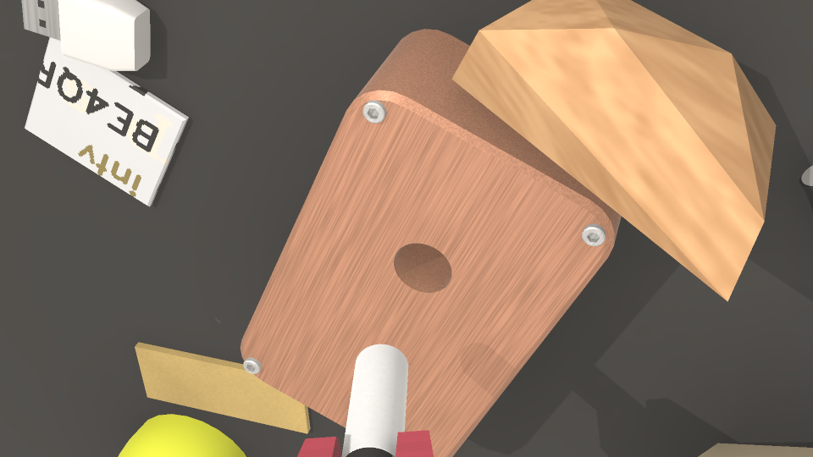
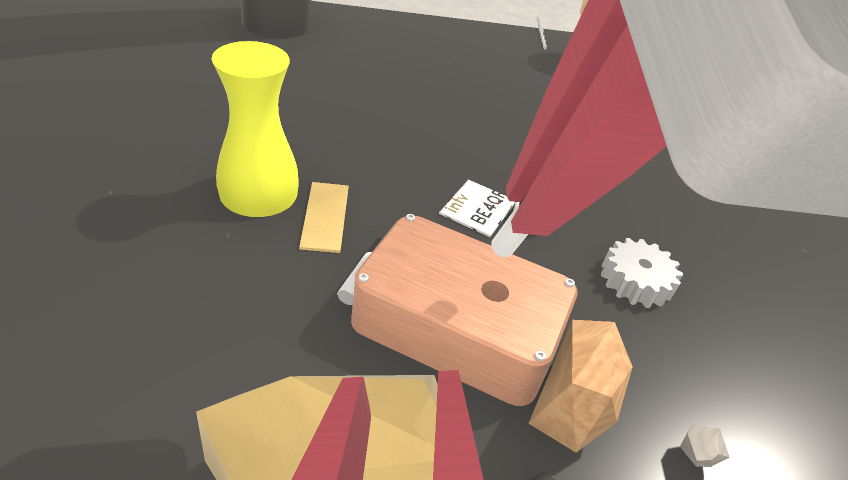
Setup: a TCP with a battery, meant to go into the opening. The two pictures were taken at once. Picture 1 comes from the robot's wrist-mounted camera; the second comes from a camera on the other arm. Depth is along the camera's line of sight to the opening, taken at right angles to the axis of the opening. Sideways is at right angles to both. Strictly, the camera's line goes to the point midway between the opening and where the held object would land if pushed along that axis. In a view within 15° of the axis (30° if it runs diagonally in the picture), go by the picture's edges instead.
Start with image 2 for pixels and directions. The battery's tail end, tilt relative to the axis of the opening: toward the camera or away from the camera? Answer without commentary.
Toward

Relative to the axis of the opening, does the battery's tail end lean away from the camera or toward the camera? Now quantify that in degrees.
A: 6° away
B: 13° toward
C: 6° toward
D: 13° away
B

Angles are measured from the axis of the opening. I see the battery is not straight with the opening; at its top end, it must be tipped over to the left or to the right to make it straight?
It must be tipped to the left.

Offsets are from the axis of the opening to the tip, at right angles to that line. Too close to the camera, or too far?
Too close.
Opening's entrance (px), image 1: (422, 268)
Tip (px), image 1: (382, 365)
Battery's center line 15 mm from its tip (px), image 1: (377, 412)
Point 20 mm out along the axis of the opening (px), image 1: (393, 325)
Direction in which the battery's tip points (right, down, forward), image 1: [0.04, -0.45, 0.89]
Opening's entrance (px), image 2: (495, 291)
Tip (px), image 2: (502, 247)
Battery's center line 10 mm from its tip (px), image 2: (510, 235)
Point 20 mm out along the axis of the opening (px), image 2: (504, 260)
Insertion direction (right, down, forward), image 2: [-0.13, 0.73, 0.67]
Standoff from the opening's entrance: 28.6 mm
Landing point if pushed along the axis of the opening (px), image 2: (488, 291)
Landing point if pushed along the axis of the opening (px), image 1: (424, 279)
